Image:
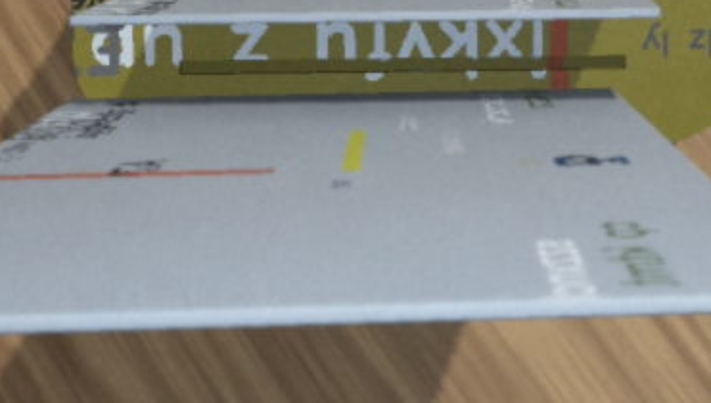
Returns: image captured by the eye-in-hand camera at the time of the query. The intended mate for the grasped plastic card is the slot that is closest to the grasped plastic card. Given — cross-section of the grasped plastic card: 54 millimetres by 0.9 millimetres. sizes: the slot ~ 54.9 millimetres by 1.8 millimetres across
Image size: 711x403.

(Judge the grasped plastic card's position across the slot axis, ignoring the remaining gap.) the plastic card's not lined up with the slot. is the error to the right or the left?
to the left

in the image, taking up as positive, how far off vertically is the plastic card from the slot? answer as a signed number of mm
+1.7 mm

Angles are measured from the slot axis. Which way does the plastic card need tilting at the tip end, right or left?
Right

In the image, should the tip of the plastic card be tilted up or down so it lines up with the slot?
up

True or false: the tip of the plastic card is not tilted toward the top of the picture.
True

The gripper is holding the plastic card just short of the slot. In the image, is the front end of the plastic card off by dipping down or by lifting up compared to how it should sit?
down
